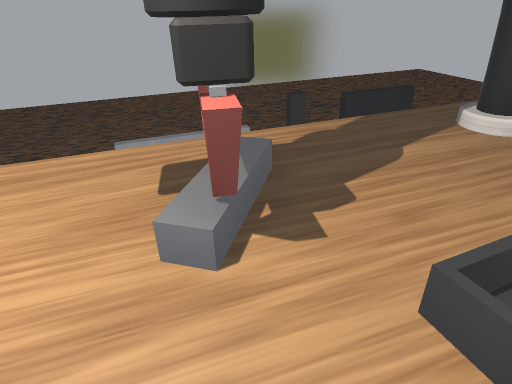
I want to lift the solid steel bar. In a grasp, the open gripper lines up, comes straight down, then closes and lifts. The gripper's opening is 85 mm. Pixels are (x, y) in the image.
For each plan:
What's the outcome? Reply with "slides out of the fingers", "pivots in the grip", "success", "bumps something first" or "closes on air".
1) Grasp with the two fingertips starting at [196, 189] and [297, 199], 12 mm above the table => success
